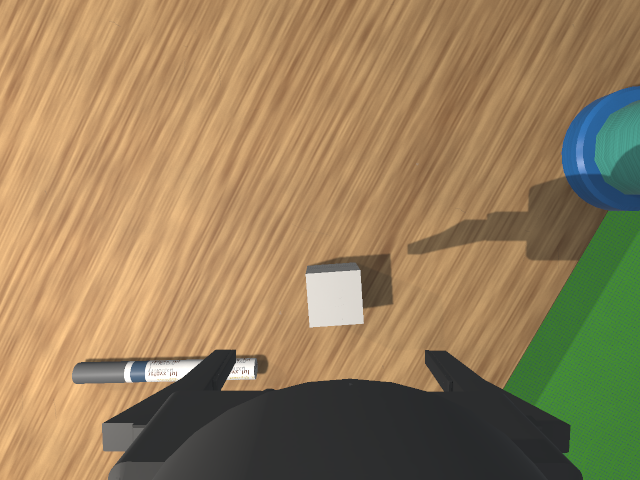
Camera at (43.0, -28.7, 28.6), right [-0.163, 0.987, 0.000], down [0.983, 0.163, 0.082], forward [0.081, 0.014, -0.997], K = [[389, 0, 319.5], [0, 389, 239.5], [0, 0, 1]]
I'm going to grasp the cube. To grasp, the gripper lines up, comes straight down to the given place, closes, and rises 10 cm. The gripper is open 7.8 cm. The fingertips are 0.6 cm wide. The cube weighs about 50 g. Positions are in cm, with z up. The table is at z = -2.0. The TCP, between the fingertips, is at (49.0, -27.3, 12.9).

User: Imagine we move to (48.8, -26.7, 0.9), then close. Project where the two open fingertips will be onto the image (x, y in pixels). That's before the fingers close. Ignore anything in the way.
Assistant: (280, 292) and (389, 292)

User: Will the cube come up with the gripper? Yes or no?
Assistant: Yes

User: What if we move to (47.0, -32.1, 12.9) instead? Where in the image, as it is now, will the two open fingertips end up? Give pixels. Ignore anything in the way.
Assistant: (125, 291) and (316, 291)

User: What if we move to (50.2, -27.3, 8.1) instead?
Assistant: (251, 344) and (396, 344)

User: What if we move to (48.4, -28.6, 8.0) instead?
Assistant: (232, 306) and (377, 307)

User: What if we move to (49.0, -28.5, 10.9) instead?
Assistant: (220, 335) and (388, 335)

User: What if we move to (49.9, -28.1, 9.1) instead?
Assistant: (233, 342) and (385, 343)

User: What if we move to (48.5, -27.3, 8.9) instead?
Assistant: (254, 317) and (405, 317)

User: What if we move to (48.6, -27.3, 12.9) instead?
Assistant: (237, 347) and (426, 347)

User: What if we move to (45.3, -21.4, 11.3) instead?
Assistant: (384, 283) and (558, 284)
